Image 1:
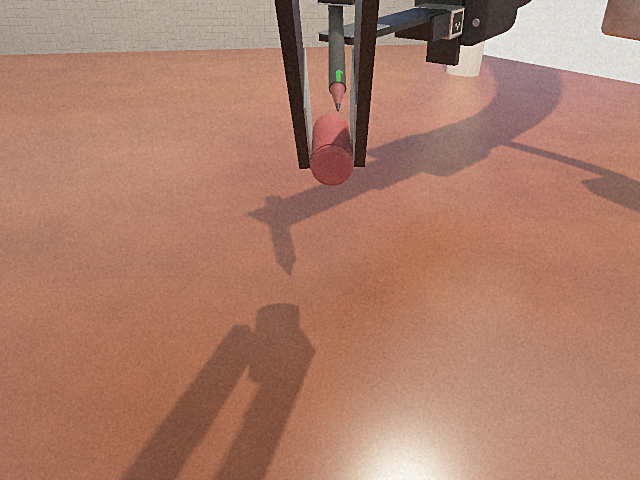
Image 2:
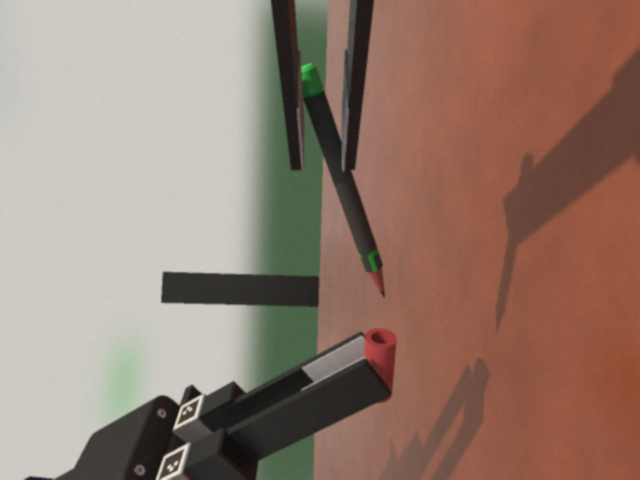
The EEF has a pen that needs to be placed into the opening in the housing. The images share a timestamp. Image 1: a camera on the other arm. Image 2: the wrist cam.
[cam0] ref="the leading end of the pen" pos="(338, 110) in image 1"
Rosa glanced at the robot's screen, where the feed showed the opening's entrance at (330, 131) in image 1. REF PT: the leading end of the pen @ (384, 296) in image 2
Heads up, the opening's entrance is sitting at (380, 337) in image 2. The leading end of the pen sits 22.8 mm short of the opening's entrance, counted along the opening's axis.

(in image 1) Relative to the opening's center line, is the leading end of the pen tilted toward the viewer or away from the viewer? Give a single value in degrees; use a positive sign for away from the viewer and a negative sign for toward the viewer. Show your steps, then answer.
Leading end at (338, 110)
50 mm back along its center line: (336, 44)
If it were straight, that would be at (335, 77)
The difference has a component of 34.8 px toward the viewer
At about 2.14 px/mm, that's 34.8 / 2.14 = 16.3 mm
Its rear end leans asin(16.3 / 50) = 19° that way, so its leading end points away from the viewer
Final answer: +19

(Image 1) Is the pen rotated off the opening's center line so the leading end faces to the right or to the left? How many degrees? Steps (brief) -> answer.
Leading end at (338, 110)
50 mm back along its center line: (336, 44)
If it were straight, that would be at (335, 77)
The difference has a component of 2.1 px to the right
At about 2.07 px/mm, that's 2.1 / 2.07 = 1.0 mm
Its rear end leans asin(1.0 / 50) = 1° that way, so its leading end points to the left
Final answer: 1 deg left
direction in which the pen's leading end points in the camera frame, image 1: [-0.01, 0.79, -0.61]
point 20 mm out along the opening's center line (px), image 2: (383, 298)
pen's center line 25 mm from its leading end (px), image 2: (366, 245)
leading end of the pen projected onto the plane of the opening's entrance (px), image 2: (381, 342)
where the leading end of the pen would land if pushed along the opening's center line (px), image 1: (339, 130)
